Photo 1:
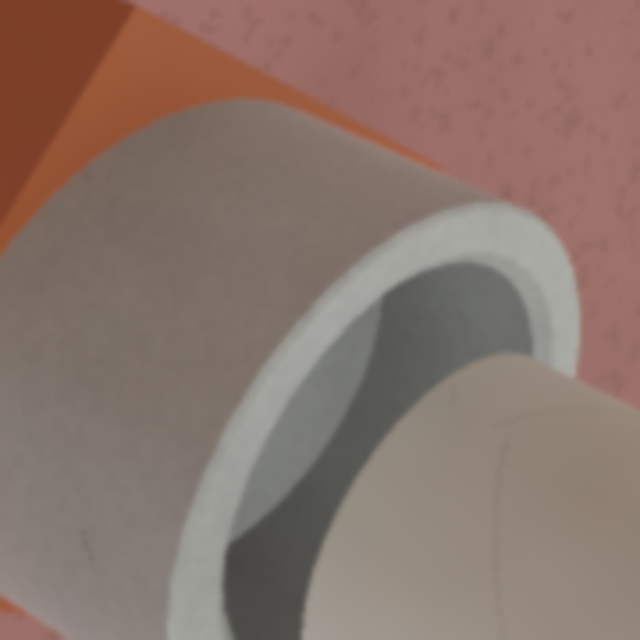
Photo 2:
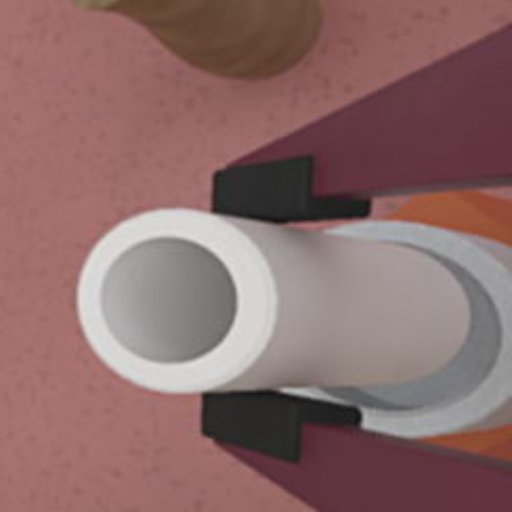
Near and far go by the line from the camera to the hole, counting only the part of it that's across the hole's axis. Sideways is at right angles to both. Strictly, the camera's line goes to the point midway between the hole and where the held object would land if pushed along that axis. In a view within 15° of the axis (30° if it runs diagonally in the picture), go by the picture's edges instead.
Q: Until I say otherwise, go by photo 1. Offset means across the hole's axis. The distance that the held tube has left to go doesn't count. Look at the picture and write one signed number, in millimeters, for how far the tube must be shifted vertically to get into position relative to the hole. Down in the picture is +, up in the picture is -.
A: -2.0 mm
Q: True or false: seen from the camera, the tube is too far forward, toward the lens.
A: False
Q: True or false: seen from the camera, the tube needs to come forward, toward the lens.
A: True
